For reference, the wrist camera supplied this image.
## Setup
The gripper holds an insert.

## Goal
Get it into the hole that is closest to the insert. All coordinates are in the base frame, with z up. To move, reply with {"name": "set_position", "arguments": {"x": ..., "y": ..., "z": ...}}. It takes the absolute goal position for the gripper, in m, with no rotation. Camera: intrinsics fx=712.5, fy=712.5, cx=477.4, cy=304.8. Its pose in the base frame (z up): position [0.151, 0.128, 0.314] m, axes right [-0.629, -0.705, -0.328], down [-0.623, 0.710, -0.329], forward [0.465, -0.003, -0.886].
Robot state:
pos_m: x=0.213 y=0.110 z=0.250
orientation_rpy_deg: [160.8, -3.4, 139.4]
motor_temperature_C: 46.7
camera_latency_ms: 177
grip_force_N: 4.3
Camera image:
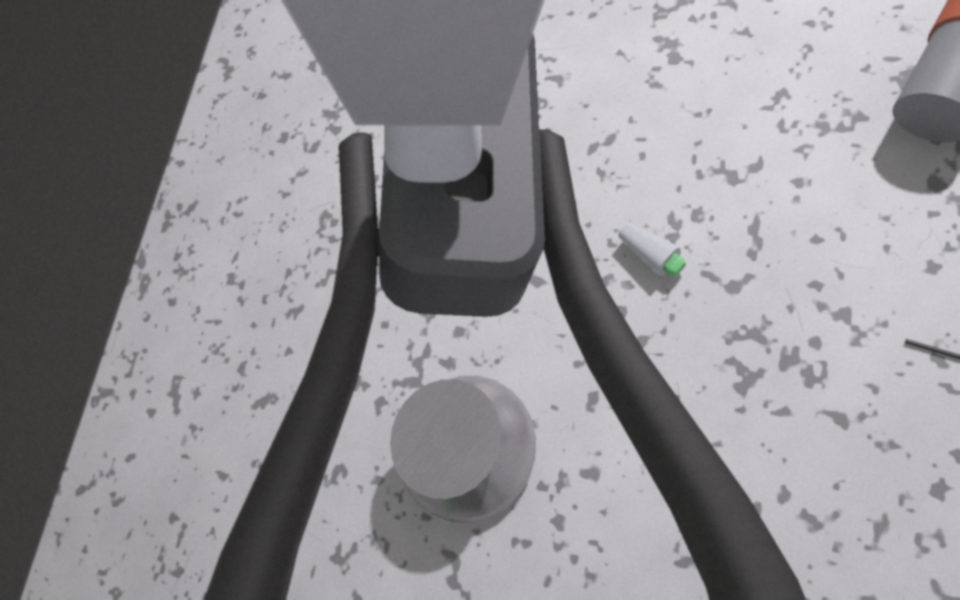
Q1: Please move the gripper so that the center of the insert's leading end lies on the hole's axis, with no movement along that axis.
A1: {"name": "set_position", "arguments": {"x": 0.209, "y": 0.107, "z": 0.248}}
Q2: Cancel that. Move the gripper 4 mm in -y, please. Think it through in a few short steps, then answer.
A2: Now at x=0.213 y=0.110 z=0.250
Move by x=0.000 y=-0.004 z=0.000
x: 0.213 + 0.000 = 0.213
y: 0.110 - 0.004 = 0.106
z: 0.250 + 0.000 = 0.250
So: {"name": "set_position", "arguments": {"x": 0.213, "y": 0.106, "z": 0.250}}
